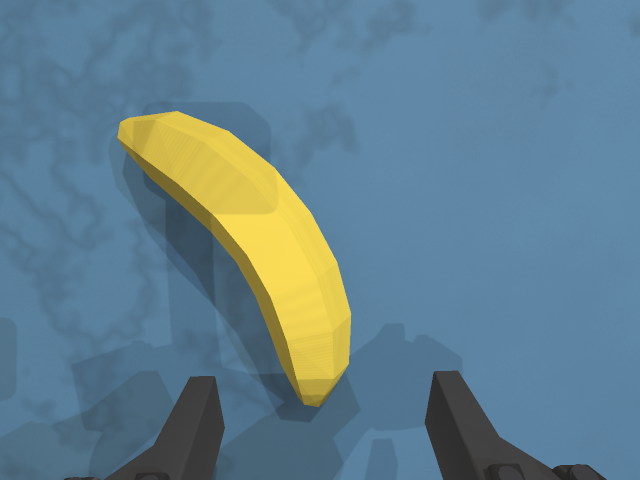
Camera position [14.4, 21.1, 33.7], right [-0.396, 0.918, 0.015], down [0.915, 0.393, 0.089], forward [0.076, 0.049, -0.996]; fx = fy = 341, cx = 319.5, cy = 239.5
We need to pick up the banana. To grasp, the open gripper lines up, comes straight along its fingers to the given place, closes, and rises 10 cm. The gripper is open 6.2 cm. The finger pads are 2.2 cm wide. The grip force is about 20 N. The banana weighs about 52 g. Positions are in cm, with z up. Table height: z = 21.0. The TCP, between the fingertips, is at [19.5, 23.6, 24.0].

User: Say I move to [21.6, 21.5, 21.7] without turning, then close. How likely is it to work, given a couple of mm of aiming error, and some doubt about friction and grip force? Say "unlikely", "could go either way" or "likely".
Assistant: unlikely
